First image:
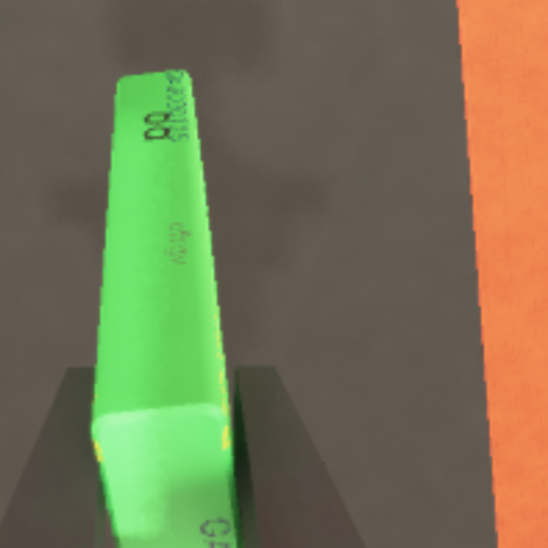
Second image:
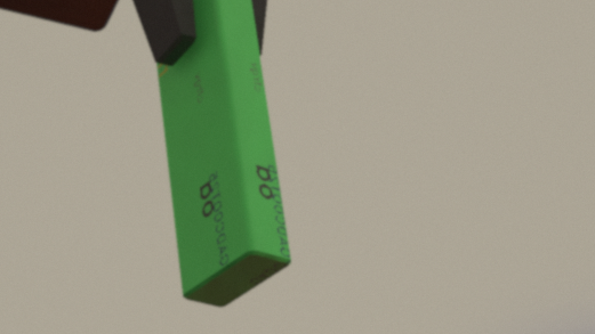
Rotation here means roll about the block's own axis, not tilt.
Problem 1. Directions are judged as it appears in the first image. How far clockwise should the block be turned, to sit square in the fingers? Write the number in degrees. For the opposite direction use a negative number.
+8

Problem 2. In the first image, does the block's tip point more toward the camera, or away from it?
away

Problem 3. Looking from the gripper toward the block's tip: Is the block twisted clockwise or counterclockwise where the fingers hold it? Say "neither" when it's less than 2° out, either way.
counterclockwise

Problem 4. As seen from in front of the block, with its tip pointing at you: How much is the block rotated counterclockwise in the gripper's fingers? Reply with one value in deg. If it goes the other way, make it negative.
-8
